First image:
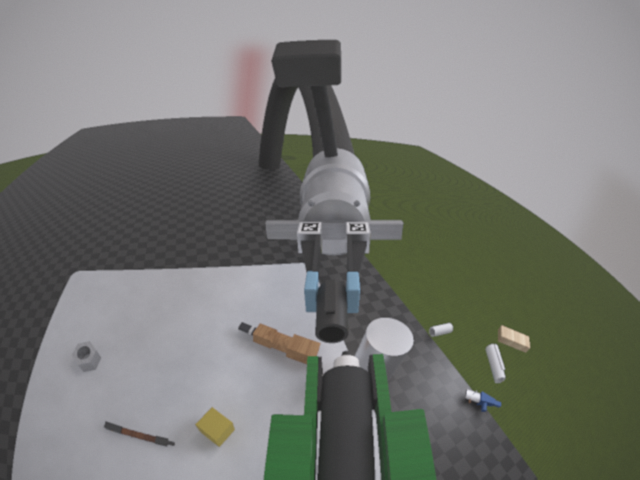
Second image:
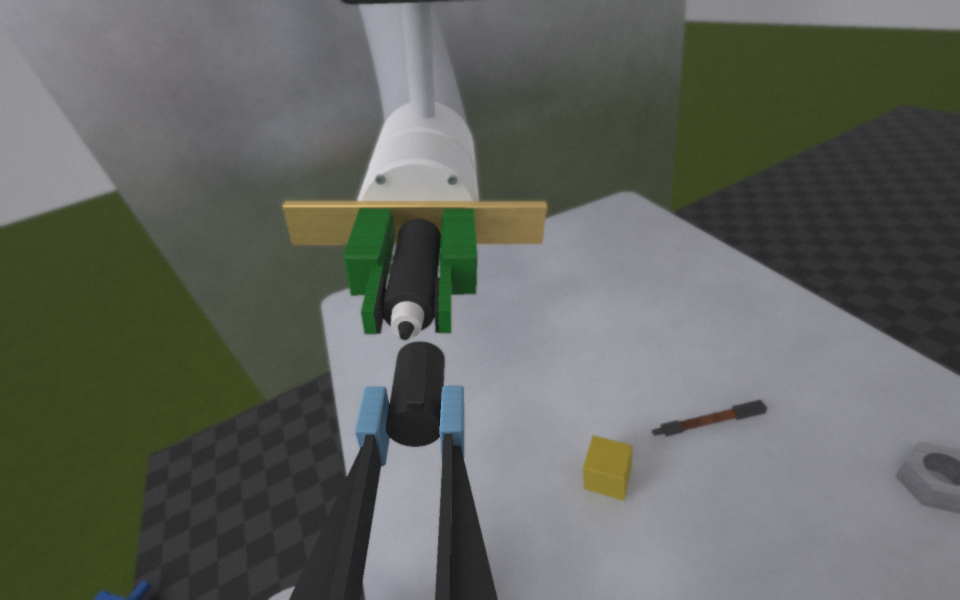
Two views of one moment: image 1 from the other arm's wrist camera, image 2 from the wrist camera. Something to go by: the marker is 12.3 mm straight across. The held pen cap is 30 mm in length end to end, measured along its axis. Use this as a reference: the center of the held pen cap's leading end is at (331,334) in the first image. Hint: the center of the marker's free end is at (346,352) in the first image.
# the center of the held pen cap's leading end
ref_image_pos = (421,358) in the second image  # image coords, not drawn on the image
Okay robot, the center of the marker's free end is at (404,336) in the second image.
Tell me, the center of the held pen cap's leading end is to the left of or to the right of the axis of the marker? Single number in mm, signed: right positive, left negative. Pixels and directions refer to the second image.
7
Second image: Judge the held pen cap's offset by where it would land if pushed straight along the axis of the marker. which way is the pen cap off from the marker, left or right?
right
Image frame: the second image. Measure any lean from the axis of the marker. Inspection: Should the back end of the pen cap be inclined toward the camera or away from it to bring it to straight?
The back end should be inclined 2° away from the camera.
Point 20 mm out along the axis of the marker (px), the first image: (345,320)
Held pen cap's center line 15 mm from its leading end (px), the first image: (331,311)
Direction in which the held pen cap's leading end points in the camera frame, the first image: [-0.04, 0.56, -0.82]
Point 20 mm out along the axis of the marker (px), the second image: (398,378)
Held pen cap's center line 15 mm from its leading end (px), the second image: (417,391)
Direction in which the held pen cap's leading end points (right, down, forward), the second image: [-0.04, -0.59, 0.81]
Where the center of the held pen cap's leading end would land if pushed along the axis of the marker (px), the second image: (423,336)
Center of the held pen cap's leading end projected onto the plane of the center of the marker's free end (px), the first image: (331,353)
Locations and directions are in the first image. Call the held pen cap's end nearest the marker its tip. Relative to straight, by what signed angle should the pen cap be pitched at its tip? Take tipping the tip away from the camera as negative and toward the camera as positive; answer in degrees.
+2°
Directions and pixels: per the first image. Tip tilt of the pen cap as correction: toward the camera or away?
As correction, the tip should be tilted 2° toward the camera.
